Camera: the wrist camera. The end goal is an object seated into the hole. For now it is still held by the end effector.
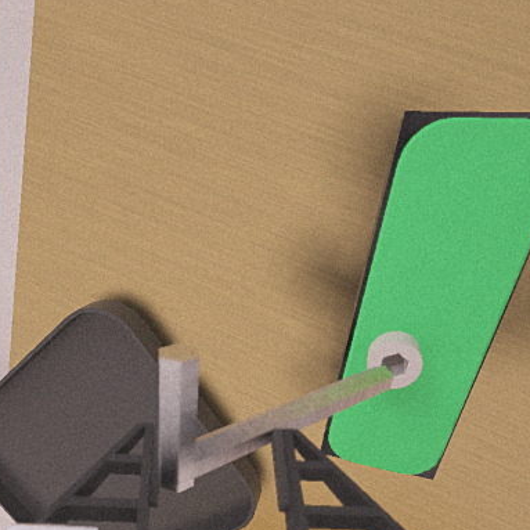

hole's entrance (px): (394, 366)
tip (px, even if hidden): (382, 377)
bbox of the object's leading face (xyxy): [372, 366, 392, 387]
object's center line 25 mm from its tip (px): (328, 400)
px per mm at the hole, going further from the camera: 2.9
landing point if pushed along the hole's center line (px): (382, 360)
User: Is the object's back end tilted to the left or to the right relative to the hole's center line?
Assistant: left
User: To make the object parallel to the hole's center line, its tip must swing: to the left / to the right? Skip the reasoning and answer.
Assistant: left
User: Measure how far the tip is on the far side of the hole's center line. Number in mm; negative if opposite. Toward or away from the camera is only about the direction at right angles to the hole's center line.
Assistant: -2
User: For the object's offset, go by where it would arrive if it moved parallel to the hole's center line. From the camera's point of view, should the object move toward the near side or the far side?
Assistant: Toward the far side.
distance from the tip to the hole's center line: 4 mm
